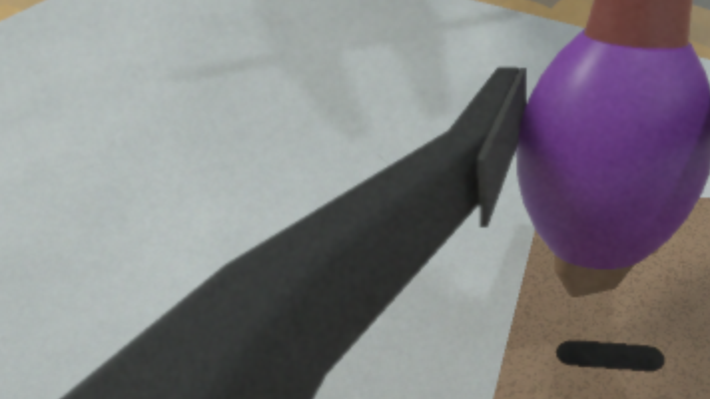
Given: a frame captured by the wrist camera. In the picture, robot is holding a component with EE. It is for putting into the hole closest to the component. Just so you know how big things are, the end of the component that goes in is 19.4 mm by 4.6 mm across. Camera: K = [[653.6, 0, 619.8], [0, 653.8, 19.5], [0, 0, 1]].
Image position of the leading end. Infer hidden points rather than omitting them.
(592, 289)
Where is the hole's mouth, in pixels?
(610, 355)
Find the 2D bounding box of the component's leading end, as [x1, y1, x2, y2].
[565, 280, 618, 298]
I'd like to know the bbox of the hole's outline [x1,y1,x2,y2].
[556, 339, 664, 371]
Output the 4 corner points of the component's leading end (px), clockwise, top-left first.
(565, 290), (612, 280), (618, 288), (571, 298)
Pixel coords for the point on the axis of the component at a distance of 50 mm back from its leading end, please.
(635, 52)
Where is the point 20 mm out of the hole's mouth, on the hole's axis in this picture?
(618, 267)
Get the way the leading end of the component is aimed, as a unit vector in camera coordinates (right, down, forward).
[-0.17, 0.96, 0.21]
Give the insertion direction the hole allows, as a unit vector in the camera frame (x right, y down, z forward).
[-0.08, 0.97, 0.24]
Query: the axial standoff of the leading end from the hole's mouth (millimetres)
12.1 mm
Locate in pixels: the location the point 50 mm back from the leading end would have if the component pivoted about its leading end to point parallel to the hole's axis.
(611, 52)
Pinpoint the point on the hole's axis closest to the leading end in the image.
(615, 303)
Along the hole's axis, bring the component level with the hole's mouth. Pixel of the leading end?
(588, 340)
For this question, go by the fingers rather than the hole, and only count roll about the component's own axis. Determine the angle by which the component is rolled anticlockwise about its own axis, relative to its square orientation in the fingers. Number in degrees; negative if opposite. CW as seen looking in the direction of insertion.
31
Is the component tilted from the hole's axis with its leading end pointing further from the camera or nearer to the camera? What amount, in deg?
Nearer, 2°
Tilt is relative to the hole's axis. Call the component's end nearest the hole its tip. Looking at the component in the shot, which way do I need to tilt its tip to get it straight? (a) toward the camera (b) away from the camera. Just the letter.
b
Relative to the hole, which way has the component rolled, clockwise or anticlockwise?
Anticlockwise
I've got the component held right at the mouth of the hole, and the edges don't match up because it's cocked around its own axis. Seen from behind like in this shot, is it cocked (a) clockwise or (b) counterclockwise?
b
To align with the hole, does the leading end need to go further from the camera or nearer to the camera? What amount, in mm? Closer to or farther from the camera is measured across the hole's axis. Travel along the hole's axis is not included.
Nearer, 3.6 mm
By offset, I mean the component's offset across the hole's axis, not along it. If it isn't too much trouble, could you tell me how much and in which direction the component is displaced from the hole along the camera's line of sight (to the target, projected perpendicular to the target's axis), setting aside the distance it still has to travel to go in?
3.6 mm away from the camera
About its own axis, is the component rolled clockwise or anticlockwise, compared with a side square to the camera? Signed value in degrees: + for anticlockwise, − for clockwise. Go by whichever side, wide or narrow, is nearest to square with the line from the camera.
35
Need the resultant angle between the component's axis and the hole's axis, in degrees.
5°
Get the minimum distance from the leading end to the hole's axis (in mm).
5.9 mm
